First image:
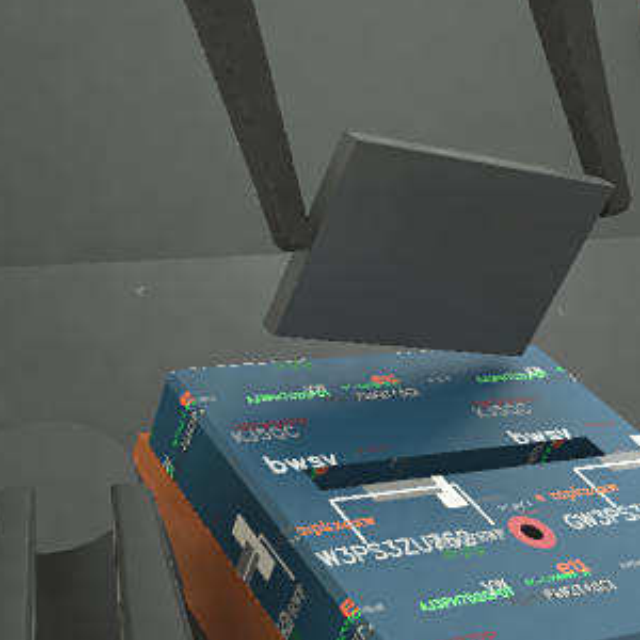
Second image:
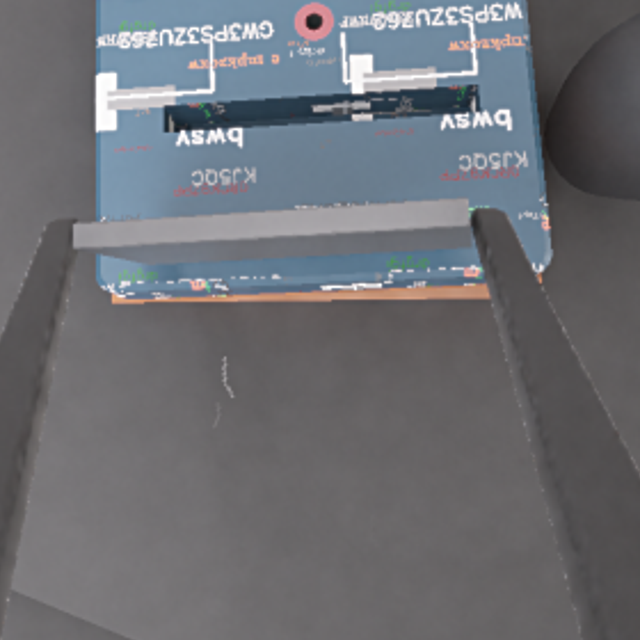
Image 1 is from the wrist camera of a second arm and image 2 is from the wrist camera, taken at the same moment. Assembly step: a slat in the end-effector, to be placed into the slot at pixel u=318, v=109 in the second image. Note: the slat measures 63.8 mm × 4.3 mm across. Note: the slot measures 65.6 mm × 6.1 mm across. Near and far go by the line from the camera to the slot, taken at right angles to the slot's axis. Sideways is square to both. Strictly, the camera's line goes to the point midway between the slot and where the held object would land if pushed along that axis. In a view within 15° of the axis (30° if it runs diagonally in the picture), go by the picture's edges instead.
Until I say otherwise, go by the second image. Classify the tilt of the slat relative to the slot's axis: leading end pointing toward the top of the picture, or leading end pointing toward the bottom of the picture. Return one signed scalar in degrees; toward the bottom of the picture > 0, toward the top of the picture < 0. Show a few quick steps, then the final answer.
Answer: Leading end at (303, 245)
30 mm back along its center line: (270, 229)
If it were straight, that would be at (294, 216)
The difference has a component of 12.0 px toward the bottom of the picture
At about 5.97 px/mm, that's 12.0 / 5.97 = 2.0 mm
Its back end leans asin(2.0 / 30) = 4° that way, so its leading end points toward the top of the picture
Final answer: -4
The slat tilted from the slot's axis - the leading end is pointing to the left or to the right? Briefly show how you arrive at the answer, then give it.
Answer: Leading end at (303, 245)
30 mm back along its center line: (270, 229)
If it were straight, that would be at (294, 216)
The difference has a component of 24.0 px to the left
At about 6.06 px/mm, that's 24.0 / 6.06 = 4.0 mm
Its back end leans asin(4.0 / 30) = 8° that way, so its leading end points to the right
Final answer: Right
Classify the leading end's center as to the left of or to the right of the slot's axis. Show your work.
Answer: Leading end at (303, 245), slot at (318, 109)
Gap along the axis ≈ 6.3 mm
Pushed straight in, it lands at (305, 250)
Its miss has a component of 15.7 px to the left
Scale that way ≈ 4.9 px/mm
Offset = 15.7 / 4.9 = 3.2 mm
Final answer: Left
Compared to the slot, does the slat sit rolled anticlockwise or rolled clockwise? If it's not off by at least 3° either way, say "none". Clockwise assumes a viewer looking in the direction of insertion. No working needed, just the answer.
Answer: none
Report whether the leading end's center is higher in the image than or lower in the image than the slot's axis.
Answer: Lower
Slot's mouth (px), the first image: (462, 461)
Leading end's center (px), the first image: (398, 342)
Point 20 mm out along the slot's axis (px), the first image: (507, 370)
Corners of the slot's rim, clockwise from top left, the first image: (302, 468), (585, 436), (607, 455), (320, 491)
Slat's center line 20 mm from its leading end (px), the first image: (443, 249)
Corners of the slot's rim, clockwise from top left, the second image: (163, 105), (478, 84), (481, 112), (163, 133)
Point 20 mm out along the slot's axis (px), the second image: (314, 77)
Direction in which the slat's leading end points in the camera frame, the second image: [0.25, 0.13, 0.96]
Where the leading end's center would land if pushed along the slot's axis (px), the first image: (387, 368)
